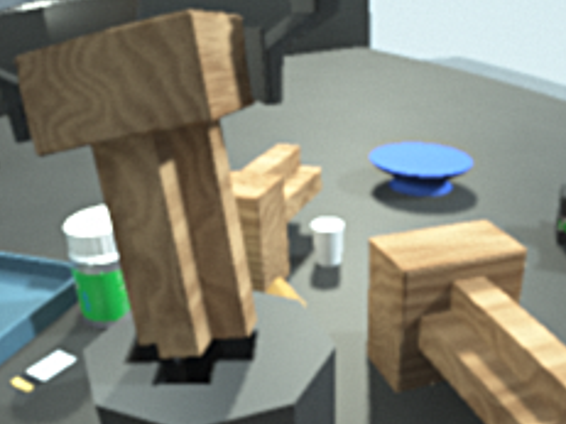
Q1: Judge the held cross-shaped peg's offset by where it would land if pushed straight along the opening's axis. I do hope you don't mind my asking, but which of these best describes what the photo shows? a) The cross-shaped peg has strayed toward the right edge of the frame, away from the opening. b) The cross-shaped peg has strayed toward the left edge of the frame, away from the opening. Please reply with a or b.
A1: a
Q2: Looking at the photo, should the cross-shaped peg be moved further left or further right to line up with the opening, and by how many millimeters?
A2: Further left, 3 mm
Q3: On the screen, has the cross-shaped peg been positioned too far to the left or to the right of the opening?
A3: It has been positioned too far to the right.
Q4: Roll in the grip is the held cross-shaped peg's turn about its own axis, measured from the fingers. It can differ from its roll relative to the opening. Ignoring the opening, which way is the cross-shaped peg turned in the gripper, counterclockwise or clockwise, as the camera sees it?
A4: It's turned clockwise in the gripper.
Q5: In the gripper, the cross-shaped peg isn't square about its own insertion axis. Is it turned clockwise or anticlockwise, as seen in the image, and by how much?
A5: clockwise, 26°
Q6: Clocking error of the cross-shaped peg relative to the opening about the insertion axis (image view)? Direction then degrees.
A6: CW 7 deg
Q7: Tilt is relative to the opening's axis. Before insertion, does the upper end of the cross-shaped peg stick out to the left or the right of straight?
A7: left
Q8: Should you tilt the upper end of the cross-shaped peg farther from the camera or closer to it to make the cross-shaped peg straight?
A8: closer
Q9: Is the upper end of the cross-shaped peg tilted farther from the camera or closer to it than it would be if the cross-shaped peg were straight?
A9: farther
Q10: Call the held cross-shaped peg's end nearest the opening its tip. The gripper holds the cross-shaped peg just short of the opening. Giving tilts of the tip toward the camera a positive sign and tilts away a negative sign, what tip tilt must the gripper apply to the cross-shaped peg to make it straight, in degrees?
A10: -11°
